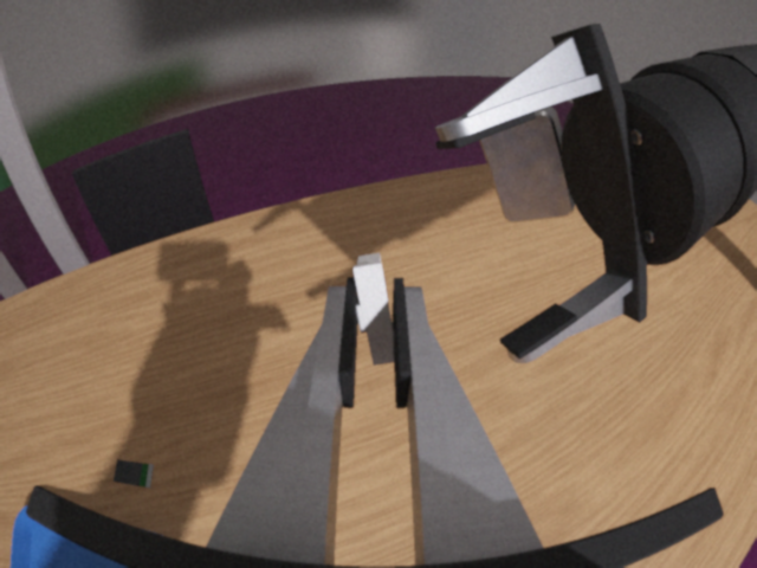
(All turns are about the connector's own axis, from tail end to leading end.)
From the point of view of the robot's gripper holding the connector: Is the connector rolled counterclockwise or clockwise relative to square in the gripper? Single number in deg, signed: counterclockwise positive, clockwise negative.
10
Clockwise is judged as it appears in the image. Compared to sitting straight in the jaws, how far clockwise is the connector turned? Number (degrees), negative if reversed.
-10
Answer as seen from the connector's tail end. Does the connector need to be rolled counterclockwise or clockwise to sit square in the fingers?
Clockwise
